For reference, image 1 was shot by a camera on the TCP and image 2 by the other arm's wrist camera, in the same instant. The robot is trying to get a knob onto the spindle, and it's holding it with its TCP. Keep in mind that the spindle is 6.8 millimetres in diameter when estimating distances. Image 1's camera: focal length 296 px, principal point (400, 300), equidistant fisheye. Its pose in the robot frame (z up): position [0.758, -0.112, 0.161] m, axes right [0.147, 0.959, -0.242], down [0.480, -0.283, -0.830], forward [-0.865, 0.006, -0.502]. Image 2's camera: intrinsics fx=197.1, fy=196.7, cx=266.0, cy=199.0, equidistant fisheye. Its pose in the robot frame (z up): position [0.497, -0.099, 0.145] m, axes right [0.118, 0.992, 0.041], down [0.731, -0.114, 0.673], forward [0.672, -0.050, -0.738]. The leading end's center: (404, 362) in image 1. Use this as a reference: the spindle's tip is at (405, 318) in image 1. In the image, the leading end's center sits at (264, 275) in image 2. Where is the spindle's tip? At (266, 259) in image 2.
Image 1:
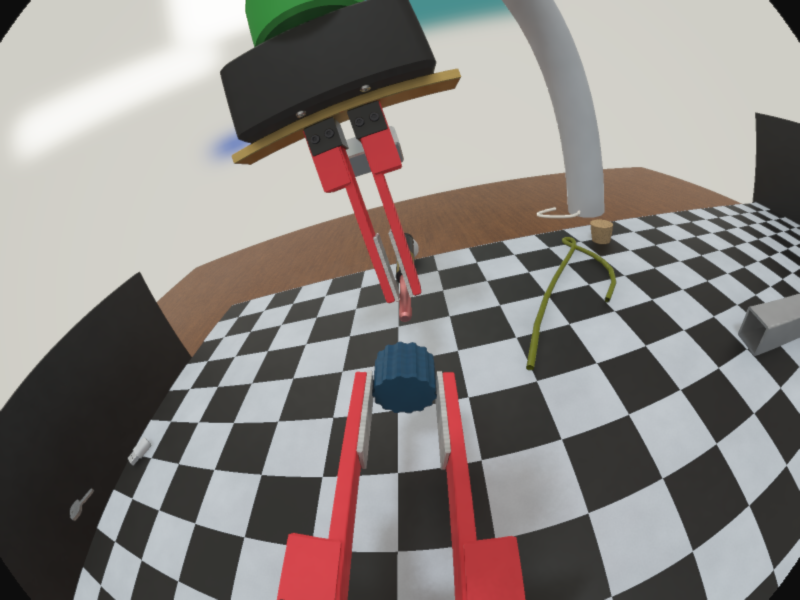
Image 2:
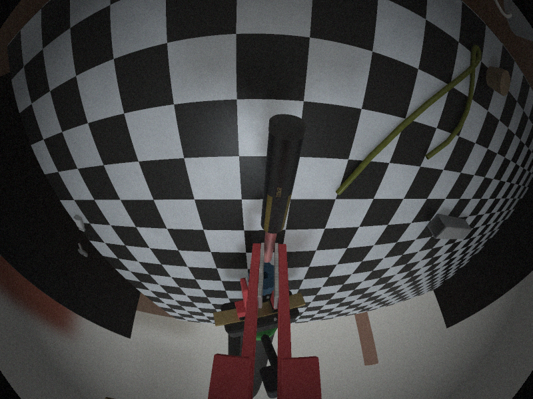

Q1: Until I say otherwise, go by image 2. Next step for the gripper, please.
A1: It's lined up and straight, so slide it straight on.
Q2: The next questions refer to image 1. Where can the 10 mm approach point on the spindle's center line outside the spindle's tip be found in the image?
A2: (405, 330)
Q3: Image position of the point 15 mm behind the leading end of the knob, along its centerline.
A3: (404, 388)
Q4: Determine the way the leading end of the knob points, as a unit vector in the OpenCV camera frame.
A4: [0.02, -0.58, 0.81]
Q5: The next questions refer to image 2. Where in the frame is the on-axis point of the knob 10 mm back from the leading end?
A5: (263, 279)
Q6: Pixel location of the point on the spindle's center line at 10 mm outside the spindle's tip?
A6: (265, 264)
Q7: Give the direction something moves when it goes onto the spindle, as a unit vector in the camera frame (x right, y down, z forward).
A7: [0.07, -0.69, -0.72]
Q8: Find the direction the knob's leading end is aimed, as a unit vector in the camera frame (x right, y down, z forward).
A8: [0.08, -0.69, -0.72]
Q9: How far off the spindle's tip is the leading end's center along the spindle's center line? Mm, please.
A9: 32 mm
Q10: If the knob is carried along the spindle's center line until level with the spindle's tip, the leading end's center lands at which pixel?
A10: (266, 259)
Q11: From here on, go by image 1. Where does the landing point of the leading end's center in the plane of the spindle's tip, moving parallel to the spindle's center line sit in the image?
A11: (405, 318)
